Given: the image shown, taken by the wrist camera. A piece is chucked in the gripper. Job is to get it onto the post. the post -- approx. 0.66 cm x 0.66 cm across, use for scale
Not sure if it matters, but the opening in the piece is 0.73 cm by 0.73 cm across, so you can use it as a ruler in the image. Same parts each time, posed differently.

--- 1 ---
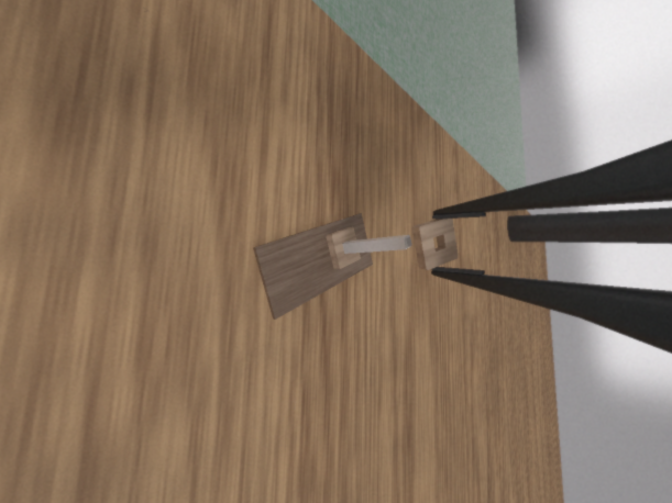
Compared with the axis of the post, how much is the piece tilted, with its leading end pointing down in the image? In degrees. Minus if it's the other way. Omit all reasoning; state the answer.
-6
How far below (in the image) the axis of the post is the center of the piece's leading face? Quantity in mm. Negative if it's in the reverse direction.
1.3
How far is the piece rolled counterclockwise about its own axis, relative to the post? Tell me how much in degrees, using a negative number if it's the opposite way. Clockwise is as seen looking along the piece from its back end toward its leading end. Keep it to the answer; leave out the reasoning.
-1
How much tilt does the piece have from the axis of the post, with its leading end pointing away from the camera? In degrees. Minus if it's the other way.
21
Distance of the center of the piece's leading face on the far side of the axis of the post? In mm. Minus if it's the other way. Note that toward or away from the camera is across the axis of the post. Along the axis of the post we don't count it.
3.5
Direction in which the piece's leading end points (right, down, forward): [-0.42, -0.05, 0.91]
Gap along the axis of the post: 10.6 mm

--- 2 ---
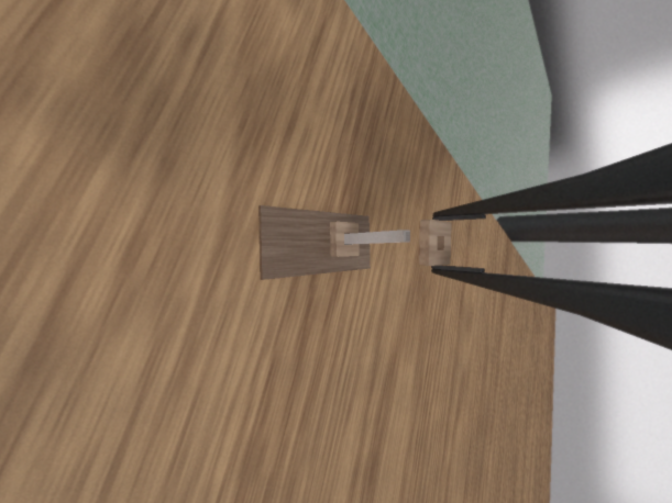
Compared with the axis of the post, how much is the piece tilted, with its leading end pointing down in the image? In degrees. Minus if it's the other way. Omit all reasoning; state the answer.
-2
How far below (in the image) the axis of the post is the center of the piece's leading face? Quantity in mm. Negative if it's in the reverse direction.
4.1
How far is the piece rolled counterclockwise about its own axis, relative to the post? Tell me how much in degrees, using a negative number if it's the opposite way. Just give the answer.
-1
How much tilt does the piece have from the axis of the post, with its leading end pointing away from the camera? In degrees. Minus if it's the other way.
3
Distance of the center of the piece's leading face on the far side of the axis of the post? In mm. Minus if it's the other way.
1.2
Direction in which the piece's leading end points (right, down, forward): [-0.66, -0.02, 0.75]
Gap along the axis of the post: 12.0 mm

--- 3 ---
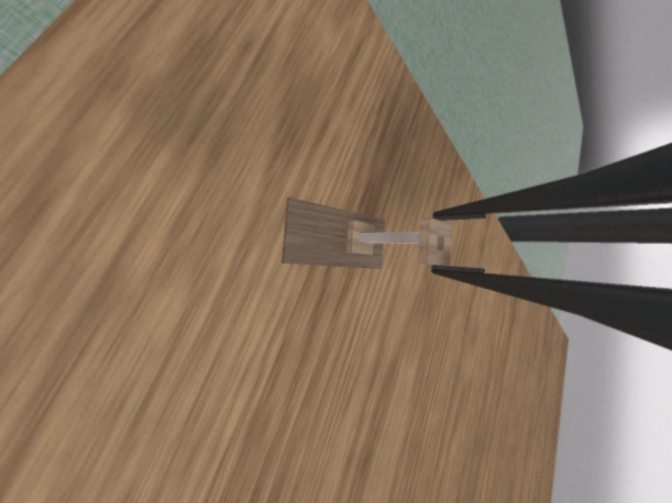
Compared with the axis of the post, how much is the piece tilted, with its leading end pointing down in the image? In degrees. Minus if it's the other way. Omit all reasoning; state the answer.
0
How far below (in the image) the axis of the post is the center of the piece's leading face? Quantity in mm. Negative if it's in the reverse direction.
2.7
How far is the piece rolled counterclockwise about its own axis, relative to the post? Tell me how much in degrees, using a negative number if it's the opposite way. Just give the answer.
1
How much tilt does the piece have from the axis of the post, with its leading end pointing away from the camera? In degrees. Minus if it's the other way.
0
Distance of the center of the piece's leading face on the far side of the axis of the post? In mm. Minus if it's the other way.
-15.4
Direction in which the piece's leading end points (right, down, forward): [-0.66, -0.02, 0.75]
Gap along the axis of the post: 15.5 mm

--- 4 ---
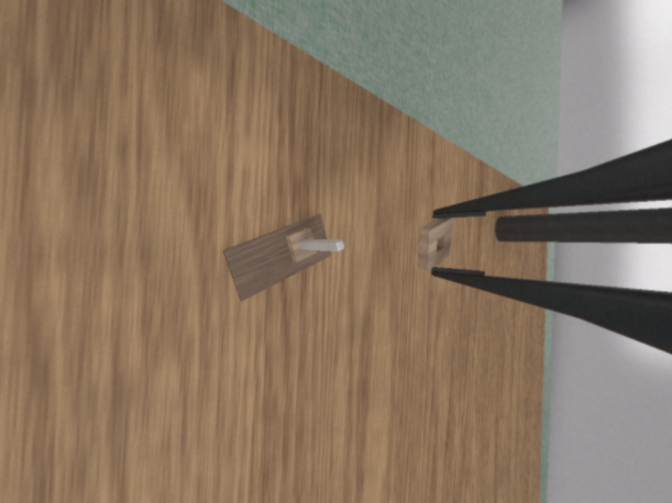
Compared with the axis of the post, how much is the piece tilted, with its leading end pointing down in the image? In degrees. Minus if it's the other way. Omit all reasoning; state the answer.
-14
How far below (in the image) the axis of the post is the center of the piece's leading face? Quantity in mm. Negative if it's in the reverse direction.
-3.6
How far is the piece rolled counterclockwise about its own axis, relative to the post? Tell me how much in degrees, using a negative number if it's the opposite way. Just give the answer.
0
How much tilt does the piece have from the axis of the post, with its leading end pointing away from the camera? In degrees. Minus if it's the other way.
-2
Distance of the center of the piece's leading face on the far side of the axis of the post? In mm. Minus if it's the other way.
-2.2
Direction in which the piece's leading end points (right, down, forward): [-0.66, -0.25, 0.71]
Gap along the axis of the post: 67.8 mm

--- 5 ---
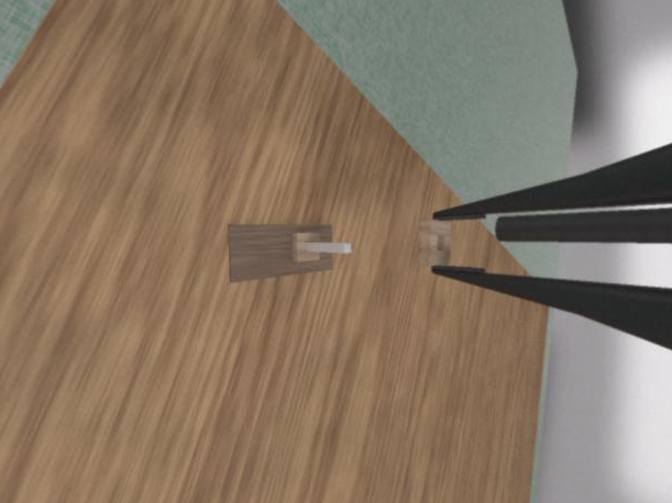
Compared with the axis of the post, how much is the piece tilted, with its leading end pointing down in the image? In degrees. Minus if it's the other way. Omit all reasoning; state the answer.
0
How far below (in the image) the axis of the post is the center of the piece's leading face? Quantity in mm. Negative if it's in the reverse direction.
-4.3
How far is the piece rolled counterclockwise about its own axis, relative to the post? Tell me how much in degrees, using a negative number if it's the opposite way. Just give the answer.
-3
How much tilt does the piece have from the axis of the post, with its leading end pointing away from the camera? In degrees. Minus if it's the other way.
-2
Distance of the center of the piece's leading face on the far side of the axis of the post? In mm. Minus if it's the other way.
-0.4
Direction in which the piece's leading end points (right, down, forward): [-0.68, -0.02, 0.73]
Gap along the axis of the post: 58.8 mm

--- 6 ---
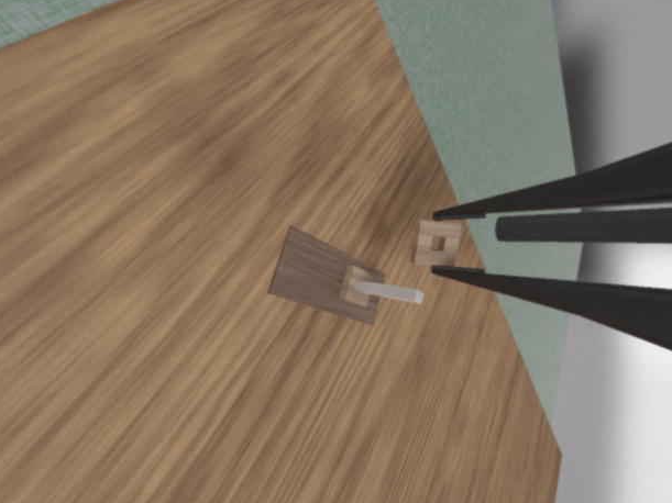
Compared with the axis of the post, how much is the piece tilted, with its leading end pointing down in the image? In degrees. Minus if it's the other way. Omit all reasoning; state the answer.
-12
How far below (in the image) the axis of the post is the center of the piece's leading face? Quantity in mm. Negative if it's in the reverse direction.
-29.5
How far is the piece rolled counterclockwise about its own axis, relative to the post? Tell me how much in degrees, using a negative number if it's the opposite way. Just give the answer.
20
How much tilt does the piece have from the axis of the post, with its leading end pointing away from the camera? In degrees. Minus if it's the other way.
30
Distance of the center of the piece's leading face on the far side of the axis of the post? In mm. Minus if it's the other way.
-5.1
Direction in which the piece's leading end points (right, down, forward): [-0.18, -0.18, 0.97]
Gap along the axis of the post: 7.3 mm

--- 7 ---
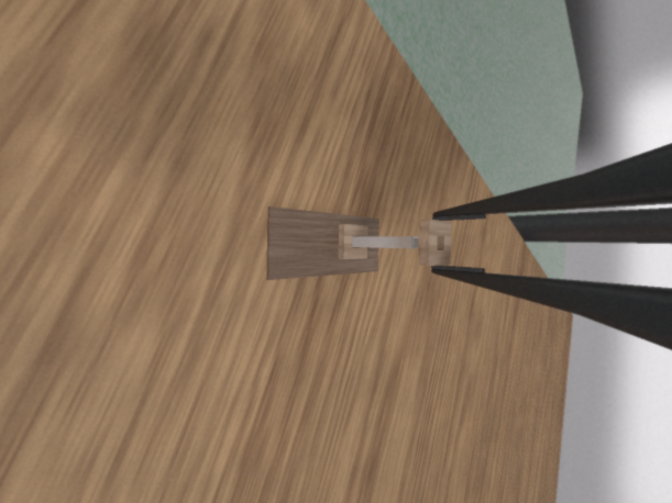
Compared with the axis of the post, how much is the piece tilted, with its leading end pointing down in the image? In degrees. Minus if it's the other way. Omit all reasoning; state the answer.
0
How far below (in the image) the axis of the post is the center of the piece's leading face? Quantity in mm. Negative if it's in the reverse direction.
0.0
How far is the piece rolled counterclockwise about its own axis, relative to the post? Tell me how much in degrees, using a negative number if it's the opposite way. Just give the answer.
0
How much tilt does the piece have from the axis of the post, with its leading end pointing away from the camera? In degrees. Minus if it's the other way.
0
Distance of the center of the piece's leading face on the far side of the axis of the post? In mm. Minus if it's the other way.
0.0
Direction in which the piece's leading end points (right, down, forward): [-0.66, -0.02, 0.75]
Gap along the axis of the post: 8.2 mm

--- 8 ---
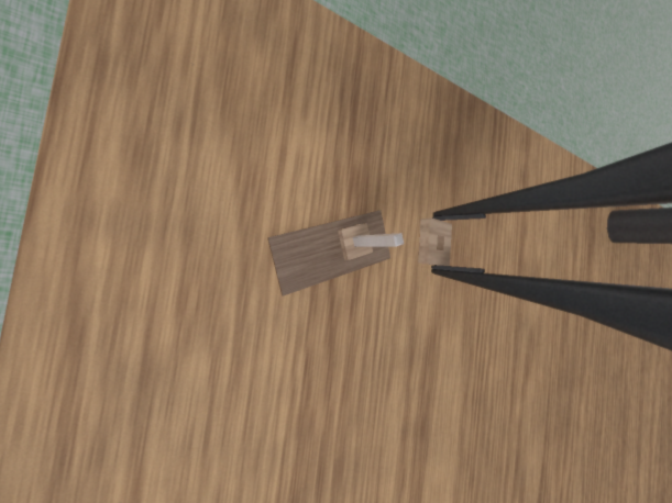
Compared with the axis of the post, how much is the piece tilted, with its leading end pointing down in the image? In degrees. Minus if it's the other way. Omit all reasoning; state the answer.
-2
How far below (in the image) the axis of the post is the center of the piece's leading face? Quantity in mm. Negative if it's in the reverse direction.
2.2
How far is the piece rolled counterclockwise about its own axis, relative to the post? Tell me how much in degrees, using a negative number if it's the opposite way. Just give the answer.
-19
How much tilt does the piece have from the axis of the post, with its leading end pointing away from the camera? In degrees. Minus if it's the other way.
-14
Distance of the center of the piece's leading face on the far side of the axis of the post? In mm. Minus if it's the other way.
1.5
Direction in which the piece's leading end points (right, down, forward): [-0.66, -0.02, 0.75]
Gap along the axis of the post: 21.2 mm
